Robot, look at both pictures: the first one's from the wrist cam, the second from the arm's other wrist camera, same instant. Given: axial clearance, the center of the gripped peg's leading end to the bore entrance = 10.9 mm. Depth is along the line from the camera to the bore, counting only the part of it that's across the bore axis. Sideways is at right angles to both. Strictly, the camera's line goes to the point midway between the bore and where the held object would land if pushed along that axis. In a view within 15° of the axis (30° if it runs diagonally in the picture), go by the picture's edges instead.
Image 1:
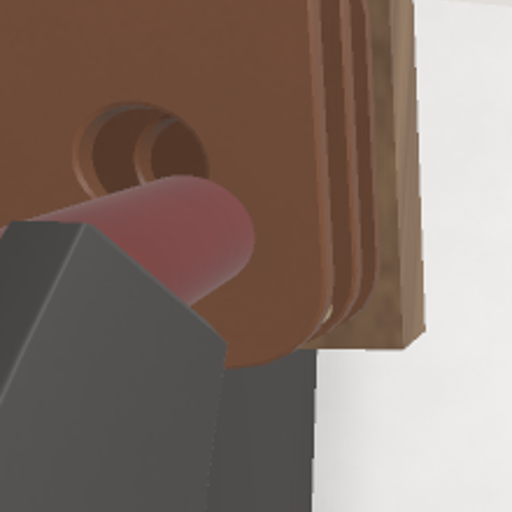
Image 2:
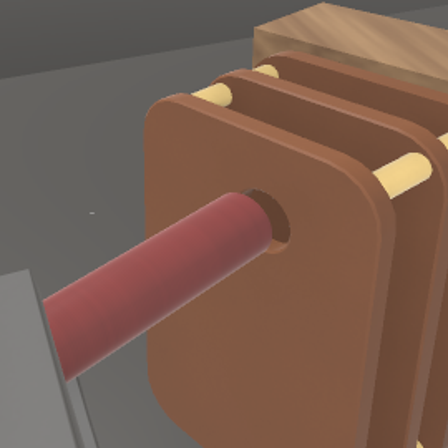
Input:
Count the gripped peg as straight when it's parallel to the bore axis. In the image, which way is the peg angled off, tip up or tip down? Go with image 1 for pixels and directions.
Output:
Tip up
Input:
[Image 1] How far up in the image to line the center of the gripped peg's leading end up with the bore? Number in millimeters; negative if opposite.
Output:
+6.8
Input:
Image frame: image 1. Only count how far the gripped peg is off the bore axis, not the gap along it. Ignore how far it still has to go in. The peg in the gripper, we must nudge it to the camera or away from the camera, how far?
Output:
Away from the camera, 7.3 mm.
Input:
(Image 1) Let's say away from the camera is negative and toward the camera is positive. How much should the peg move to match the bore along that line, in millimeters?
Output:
-7.3 mm
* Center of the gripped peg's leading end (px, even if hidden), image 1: (196, 229)
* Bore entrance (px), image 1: (141, 162)
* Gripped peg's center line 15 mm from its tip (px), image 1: (146, 253)
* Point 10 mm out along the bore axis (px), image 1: (103, 160)
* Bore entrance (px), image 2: (261, 220)
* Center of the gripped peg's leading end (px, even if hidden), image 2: (248, 220)
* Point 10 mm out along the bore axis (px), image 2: (221, 241)
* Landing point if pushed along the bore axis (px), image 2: (293, 197)
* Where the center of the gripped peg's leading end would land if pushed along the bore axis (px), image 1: (229, 225)
